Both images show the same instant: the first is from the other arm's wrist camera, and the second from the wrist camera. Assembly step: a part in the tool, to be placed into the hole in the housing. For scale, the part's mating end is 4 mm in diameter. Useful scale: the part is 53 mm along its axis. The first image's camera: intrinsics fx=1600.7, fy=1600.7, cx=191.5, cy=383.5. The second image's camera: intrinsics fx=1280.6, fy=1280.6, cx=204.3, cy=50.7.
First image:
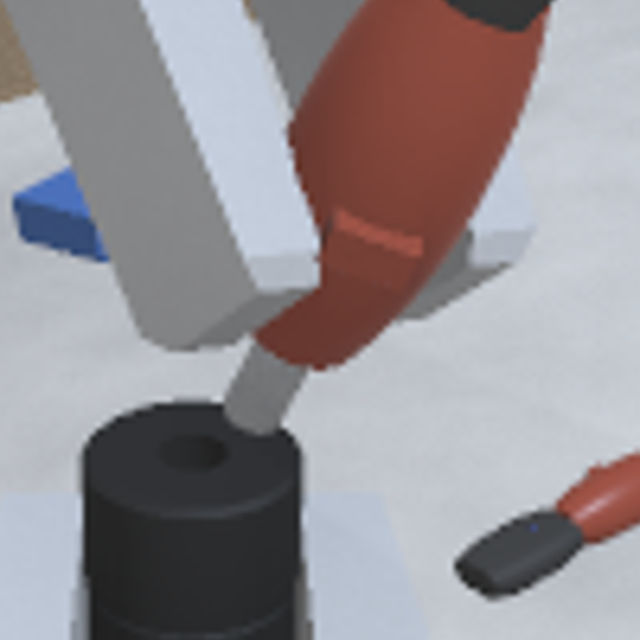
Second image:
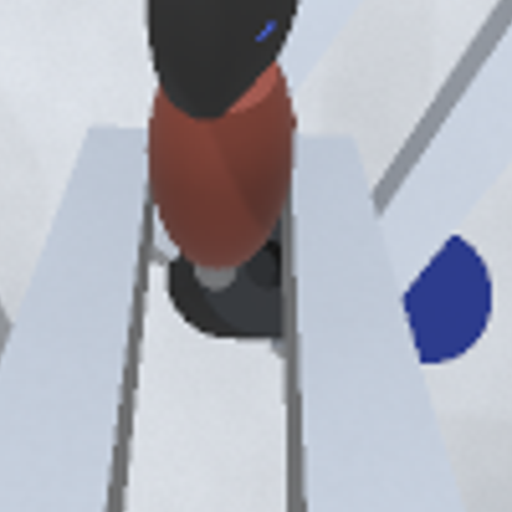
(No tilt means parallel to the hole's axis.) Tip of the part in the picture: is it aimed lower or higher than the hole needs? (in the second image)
lower

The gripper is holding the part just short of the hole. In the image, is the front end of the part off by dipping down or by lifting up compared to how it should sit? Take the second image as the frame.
down

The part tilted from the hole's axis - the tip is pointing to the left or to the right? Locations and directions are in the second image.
right

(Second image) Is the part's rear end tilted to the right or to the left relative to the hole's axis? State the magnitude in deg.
left, 7.0°

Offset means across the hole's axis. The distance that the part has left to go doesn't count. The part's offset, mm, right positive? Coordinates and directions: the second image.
-5.2 mm

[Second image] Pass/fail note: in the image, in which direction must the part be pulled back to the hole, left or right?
Right
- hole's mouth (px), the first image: (192, 452)
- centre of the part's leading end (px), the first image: (251, 411)
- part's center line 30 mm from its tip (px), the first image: (454, 30)
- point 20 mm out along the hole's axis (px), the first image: (193, 152)
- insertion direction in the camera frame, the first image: [0.00, 0.88, 0.48]
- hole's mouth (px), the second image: (268, 264)
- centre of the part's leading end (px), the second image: (216, 269)
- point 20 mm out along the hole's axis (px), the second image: (317, 252)
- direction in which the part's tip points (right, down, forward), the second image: [-0.01, 0.58, 0.82]
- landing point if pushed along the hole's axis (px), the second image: (214, 270)
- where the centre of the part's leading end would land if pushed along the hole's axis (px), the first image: (251, 424)
